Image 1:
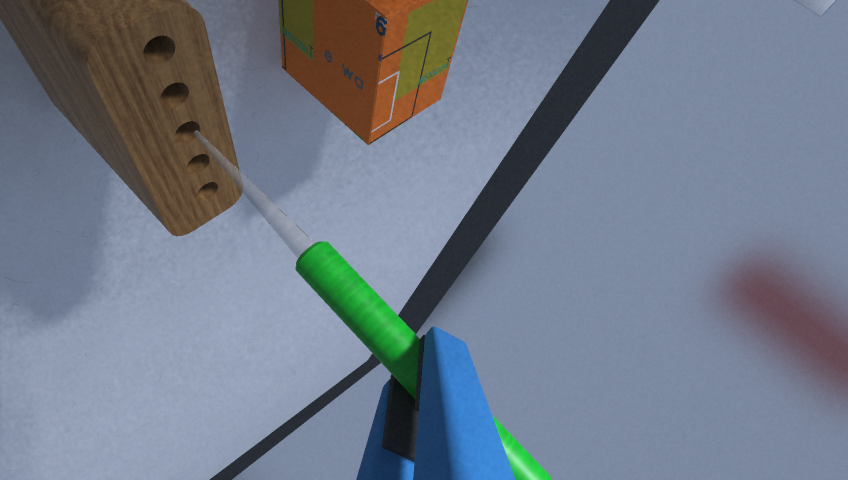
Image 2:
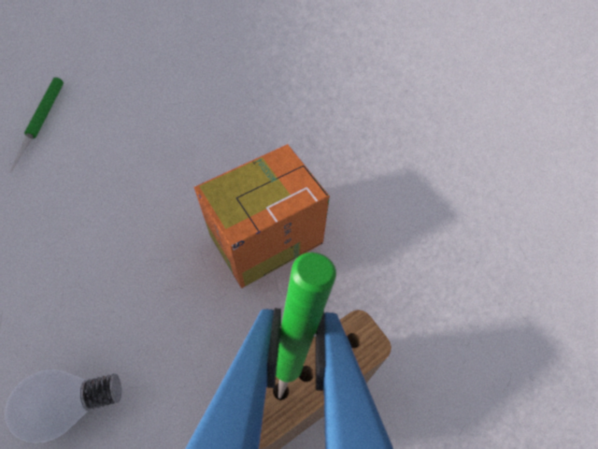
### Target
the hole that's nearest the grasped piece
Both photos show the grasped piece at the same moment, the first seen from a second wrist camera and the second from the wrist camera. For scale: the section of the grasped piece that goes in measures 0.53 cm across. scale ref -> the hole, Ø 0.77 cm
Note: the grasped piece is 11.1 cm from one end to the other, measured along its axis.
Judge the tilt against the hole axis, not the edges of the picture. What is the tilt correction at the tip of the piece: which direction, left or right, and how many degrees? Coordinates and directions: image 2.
Right, 5°
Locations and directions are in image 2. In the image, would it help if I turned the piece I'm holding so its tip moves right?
Yes
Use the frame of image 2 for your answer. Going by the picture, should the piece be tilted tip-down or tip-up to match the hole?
tip-up
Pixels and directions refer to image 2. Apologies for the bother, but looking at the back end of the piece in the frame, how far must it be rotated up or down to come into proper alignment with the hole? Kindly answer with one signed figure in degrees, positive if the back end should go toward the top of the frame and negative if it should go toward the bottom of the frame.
-4°
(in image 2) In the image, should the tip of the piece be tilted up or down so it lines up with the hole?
up
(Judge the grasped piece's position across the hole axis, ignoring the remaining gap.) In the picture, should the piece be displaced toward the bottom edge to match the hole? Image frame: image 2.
No
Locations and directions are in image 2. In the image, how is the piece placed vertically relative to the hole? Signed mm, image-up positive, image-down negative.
-4.7 mm
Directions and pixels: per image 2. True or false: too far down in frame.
True
